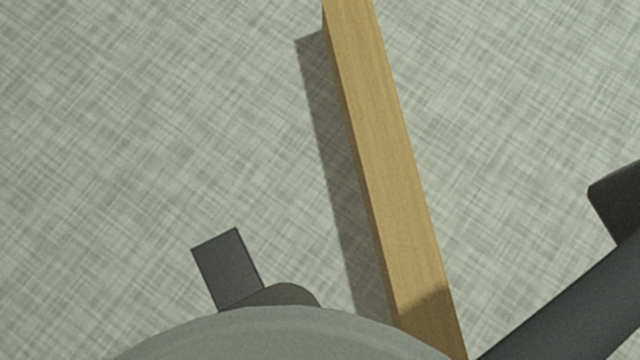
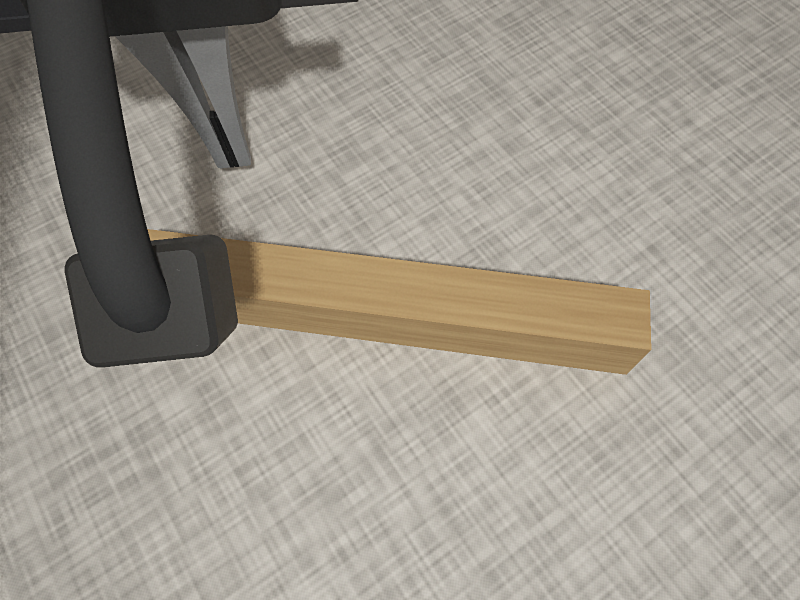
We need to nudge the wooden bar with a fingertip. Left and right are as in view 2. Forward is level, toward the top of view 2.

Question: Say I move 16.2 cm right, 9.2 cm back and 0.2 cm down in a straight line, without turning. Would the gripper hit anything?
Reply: Yes
